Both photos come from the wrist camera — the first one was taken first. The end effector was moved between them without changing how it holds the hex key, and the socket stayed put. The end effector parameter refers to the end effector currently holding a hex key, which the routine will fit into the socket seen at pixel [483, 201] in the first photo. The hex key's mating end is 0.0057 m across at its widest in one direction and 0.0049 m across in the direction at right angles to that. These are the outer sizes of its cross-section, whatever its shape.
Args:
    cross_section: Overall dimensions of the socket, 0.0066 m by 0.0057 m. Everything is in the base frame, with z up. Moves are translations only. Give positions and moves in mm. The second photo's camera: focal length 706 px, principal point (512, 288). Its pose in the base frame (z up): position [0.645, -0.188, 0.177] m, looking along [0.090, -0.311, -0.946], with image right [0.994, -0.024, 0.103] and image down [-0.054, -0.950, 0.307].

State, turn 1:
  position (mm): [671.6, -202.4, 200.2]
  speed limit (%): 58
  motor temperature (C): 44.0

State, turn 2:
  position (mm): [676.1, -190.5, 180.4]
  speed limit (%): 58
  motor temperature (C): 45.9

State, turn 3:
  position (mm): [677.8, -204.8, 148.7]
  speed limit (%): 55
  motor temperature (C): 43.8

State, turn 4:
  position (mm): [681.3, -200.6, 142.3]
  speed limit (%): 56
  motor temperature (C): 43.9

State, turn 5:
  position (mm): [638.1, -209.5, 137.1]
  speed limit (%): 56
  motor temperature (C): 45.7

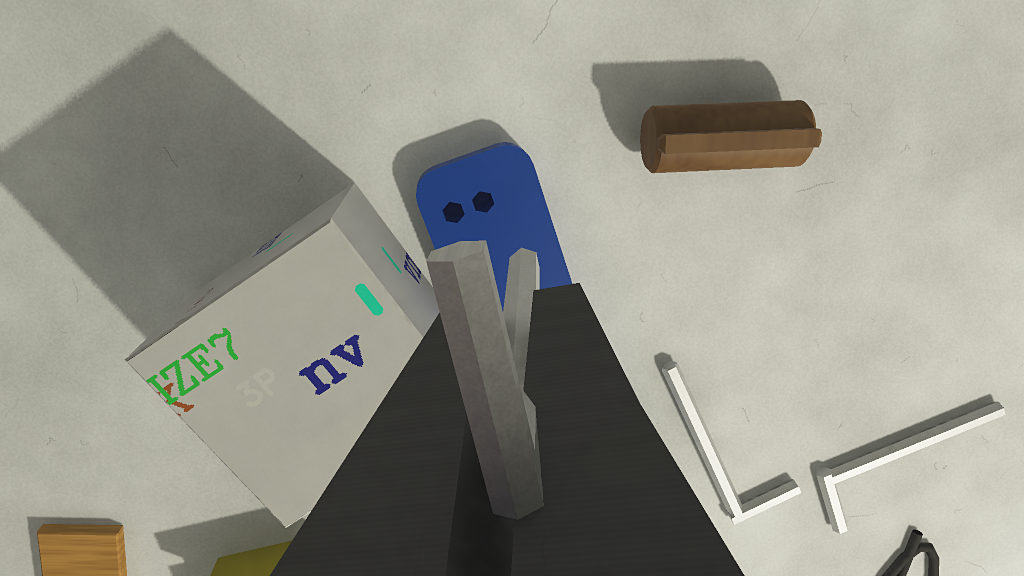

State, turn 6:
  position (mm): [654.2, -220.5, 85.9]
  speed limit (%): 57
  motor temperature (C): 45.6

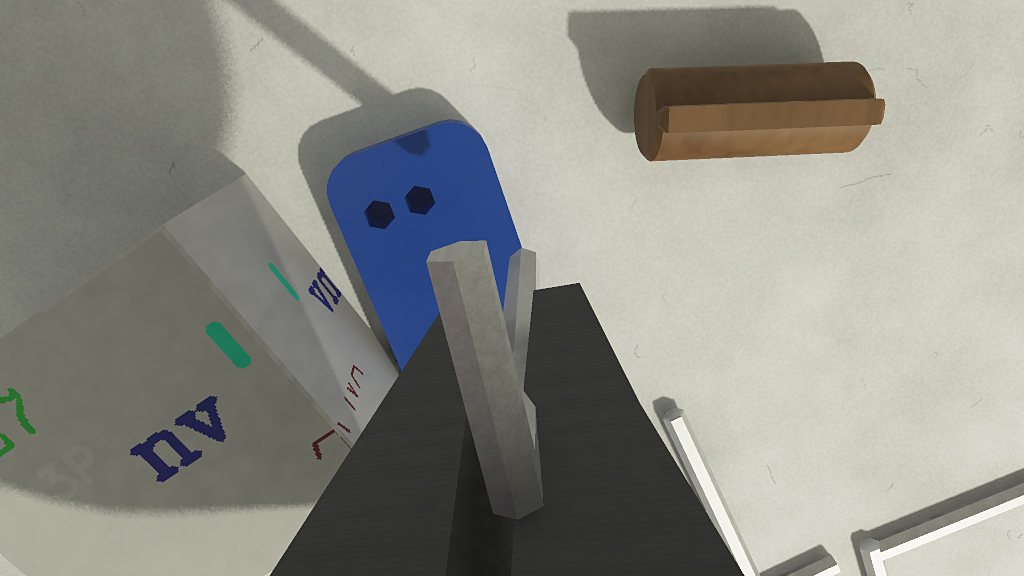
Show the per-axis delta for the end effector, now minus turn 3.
[-23.6, -15.7, -62.8]
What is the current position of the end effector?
[654.2, -220.5, 85.9]
